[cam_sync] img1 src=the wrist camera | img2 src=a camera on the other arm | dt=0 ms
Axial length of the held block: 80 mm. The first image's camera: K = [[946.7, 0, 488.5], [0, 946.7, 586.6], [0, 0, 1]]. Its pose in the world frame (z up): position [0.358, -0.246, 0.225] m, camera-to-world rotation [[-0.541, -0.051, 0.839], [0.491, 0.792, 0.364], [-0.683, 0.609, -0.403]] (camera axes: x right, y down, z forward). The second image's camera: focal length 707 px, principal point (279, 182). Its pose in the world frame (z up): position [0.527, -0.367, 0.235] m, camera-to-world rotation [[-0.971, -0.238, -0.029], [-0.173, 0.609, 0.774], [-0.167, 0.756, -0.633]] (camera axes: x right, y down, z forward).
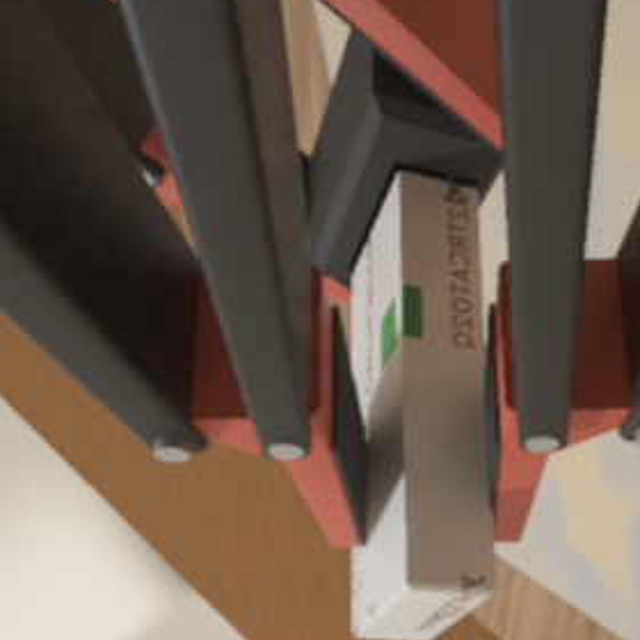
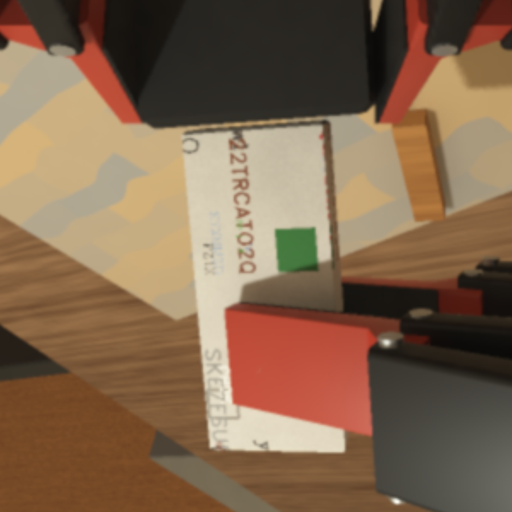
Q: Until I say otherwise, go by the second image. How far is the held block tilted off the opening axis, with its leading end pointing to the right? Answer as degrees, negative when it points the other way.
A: 0

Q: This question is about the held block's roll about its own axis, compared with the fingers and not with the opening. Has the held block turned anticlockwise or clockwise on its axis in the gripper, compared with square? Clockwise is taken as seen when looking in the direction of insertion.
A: Clockwise

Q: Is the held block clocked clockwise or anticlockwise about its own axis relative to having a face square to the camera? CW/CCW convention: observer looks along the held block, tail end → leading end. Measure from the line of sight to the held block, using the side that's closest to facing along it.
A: Anticlockwise

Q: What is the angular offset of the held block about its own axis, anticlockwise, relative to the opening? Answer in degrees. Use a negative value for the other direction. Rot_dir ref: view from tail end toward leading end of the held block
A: 0
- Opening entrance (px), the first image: (408, 229)
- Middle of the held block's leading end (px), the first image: (411, 232)
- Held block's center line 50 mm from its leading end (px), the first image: (415, 461)
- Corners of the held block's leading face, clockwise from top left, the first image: (402, 171), (472, 188), (418, 284), (357, 272)
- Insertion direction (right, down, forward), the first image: [-0.04, -0.96, 0.29]
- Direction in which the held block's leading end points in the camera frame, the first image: [-0.04, -0.96, 0.29]
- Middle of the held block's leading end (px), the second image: (257, 125)
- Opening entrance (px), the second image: (255, 120)
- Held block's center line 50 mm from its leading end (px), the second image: (273, 323)
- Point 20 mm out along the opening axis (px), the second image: (261, 201)
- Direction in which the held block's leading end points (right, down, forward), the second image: [-0.08, -0.99, -0.11]
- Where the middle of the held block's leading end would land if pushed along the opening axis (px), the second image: (257, 120)
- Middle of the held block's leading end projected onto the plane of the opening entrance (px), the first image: (411, 228)
